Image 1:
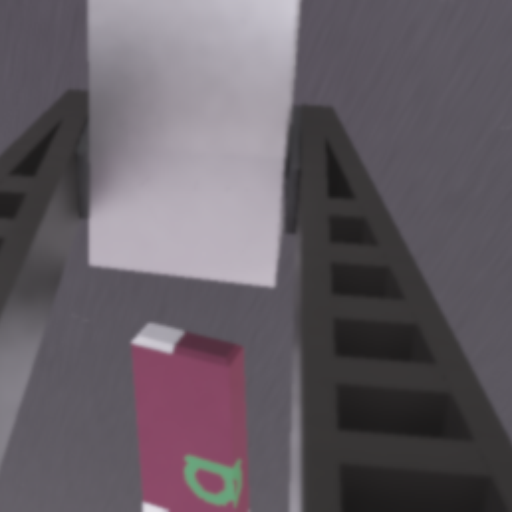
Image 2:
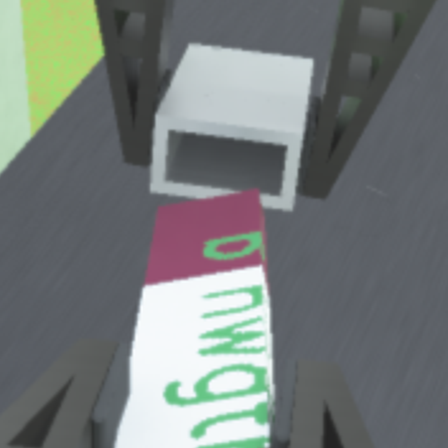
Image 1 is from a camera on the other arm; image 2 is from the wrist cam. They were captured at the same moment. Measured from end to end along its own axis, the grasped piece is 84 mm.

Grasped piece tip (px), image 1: (186, 339)
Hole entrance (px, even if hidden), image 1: (190, 246)
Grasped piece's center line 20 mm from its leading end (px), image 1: (192, 439)
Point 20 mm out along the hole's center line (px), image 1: (186, 349)
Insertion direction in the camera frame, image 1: [0.05, -0.94, -0.33]
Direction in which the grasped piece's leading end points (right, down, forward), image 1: [-0.04, -0.96, -0.27]
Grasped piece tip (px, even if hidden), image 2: (211, 211)
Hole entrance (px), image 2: (225, 163)
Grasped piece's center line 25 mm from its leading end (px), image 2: (208, 269)
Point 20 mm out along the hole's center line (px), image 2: (212, 205)
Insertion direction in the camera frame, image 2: [0.11, -0.47, 0.88]
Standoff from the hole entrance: 19.2 mm
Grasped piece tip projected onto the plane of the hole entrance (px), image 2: (223, 170)
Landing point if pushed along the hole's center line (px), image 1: (190, 241)
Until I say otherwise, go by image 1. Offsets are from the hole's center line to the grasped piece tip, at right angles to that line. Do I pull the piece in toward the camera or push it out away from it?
Pull it in toward the camera, 1.5 mm.
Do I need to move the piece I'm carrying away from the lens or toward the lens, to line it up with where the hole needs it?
I need to move it toward the lens.
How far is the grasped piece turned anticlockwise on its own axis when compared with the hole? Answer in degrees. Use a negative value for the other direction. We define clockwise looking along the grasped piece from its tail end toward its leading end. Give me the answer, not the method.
17
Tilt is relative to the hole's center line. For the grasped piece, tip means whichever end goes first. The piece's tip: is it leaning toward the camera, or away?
away
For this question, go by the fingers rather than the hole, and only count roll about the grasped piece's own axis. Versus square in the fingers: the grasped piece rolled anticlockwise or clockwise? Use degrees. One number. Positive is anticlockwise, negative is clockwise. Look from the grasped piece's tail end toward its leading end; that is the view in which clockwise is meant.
14
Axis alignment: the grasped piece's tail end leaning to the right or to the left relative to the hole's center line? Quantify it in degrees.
Right, 5°
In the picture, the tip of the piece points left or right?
left
